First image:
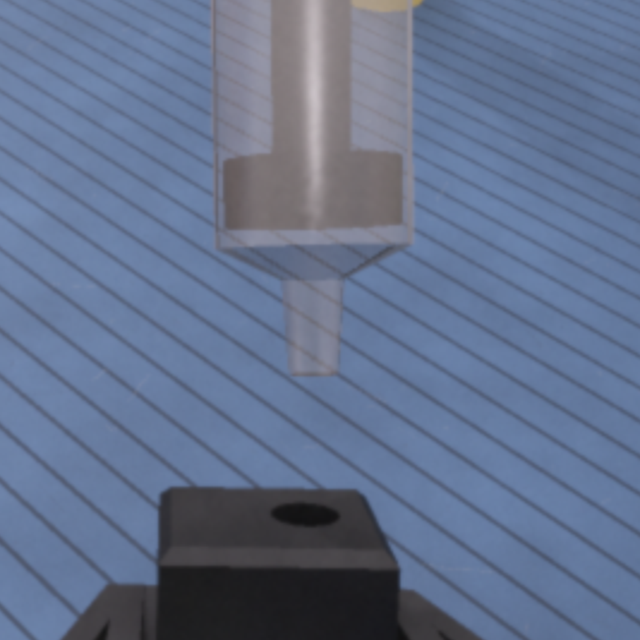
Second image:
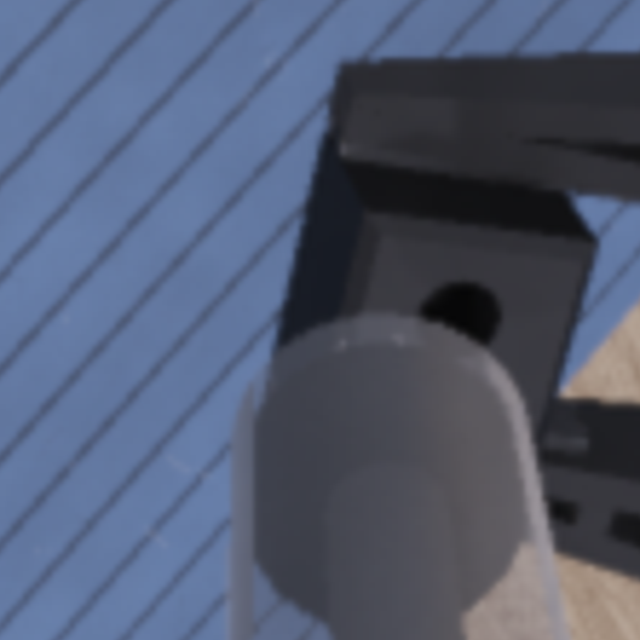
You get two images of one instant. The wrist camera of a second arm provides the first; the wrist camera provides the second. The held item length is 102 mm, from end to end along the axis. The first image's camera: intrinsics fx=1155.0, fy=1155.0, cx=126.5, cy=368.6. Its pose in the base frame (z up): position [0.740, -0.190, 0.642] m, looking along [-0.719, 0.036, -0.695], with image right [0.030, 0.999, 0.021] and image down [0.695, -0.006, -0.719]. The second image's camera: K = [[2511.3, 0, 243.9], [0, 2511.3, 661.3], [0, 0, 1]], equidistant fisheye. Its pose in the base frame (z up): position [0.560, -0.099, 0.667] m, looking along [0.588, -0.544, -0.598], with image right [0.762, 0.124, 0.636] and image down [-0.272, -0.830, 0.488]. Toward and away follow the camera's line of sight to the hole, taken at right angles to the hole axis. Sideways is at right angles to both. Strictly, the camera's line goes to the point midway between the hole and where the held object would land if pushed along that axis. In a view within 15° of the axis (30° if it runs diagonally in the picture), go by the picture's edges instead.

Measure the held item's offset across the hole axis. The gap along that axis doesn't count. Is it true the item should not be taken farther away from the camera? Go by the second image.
No

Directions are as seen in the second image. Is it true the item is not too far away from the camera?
Yes

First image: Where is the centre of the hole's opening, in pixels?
(304, 514)

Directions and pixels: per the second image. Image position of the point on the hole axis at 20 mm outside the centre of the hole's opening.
(533, 465)

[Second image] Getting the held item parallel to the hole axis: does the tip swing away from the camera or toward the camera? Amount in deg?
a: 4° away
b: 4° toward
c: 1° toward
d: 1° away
b

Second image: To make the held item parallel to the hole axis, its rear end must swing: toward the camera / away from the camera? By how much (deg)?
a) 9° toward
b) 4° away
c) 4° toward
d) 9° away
b

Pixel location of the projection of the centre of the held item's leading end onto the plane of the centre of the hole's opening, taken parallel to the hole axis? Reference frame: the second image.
(340, 287)

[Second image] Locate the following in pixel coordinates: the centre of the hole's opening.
(458, 320)

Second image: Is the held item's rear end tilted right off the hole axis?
no

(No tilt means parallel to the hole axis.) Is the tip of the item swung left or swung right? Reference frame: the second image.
It's swung right.

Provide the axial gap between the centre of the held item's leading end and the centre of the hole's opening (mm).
10.4

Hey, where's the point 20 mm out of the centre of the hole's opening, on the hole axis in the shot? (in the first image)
(314, 286)

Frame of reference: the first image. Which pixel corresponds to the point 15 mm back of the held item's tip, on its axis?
(312, 210)

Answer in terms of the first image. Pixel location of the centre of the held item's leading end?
(313, 374)

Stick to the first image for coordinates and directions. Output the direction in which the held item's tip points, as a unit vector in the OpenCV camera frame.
[0.02, 1.00, 0.08]

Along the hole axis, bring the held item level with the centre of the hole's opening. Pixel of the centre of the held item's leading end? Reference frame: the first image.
(309, 481)

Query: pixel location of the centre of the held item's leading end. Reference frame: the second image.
(371, 358)

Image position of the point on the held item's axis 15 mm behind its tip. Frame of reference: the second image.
(382, 476)

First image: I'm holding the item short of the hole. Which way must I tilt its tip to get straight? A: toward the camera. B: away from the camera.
B

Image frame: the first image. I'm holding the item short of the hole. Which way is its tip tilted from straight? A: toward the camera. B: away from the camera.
A
